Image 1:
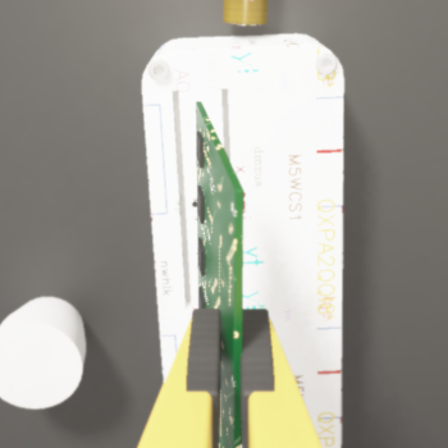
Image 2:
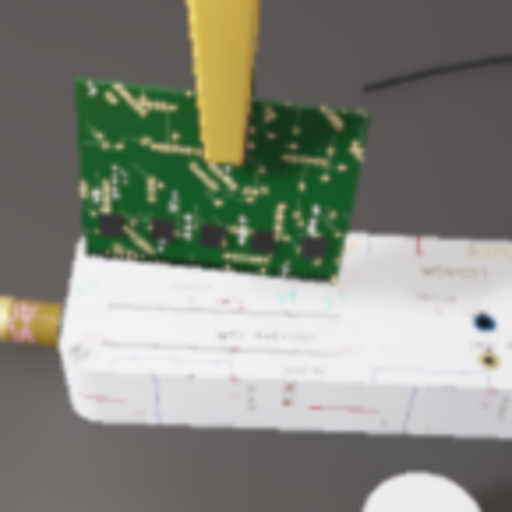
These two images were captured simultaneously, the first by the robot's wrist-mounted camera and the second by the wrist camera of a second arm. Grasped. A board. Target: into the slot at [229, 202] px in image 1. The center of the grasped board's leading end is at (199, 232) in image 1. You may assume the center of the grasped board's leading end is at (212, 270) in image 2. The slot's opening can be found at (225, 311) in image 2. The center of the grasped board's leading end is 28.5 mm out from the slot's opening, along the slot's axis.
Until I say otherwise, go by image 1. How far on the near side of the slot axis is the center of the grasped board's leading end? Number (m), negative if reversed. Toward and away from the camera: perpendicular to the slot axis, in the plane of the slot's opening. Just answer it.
0.003

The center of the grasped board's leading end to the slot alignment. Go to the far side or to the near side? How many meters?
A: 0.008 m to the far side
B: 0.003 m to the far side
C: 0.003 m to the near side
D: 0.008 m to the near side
B

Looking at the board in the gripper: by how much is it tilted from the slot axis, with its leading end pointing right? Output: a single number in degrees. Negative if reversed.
-8.6

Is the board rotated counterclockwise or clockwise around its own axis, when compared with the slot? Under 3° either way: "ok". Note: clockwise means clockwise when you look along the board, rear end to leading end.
ok

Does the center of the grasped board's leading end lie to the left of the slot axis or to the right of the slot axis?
Left

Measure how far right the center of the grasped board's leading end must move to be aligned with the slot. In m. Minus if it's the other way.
0.008

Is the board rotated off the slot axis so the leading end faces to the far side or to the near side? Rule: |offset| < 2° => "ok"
Near side

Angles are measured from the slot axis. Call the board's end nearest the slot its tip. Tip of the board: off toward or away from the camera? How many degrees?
Toward, 2.6°
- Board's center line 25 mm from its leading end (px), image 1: (213, 282)
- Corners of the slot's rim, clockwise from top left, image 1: (221, 91), (228, 91), (236, 304), (230, 304)
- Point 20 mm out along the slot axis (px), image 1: (230, 229)
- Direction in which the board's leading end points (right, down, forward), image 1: [-0.17, -0.28, 0.94]
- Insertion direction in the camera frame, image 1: [-0.02, -0.24, 0.97]
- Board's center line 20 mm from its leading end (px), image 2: (216, 215)
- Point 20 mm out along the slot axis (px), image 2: (225, 269)
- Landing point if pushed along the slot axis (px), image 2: (212, 331)
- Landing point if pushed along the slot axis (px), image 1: (202, 193)
